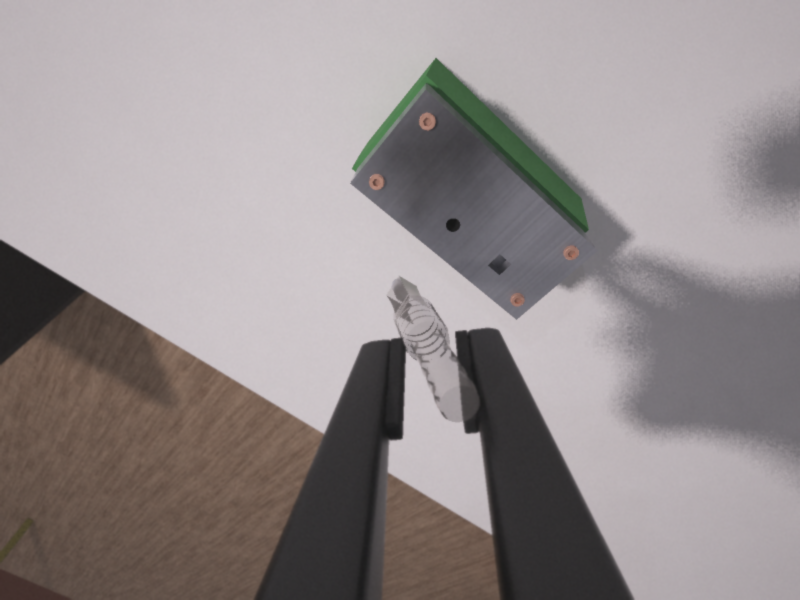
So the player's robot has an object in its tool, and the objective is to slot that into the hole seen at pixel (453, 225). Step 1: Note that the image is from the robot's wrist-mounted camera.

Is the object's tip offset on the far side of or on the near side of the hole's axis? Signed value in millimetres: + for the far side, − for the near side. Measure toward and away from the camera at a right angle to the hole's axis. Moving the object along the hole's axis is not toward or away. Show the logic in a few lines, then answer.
Tip at x=398, y=285, hole at x=453, y=225
Gap along the axis ≈ 22.5 mm
Pushed straight in, it lands at x=403, y=250
Its miss has a component of 26.3 px to the far side
Scale that way ≈ 3.14 px/mm
Offset = 26.3 / 3.14 = 8.4 mm
Answer: 8.4
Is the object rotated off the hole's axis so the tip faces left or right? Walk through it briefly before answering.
Tip at x=398, y=285
50 mm back along its center line: x=440, y=367
If it were straight, that would be at x=381, y=418
The difference has a component of 58.7 px right
At about 5.88 px/mm, that's 58.7 / 5.88 = 10.0 mm
Its back end leans asin(10.0 / 50) = 12° that way, so its tip points left
Answer: Left
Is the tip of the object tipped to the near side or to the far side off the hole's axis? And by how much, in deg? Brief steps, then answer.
Tip at x=398, y=285
50 mm back along its center line: x=440, y=367
If it were straight, that would be at x=381, y=418
The difference has a component of 45.6 px to the near side
At about 4.58 px/mm, that's 45.6 / 4.58 = 10.0 mm
Its back end leans asin(10.0 / 50) = 12° that way, so its tip points to the far side
Answer: 12° to the far side
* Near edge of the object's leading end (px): x=398, y=278
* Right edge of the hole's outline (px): x=460, y=225
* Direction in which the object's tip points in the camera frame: [-0.14, -0.30, 0.94]
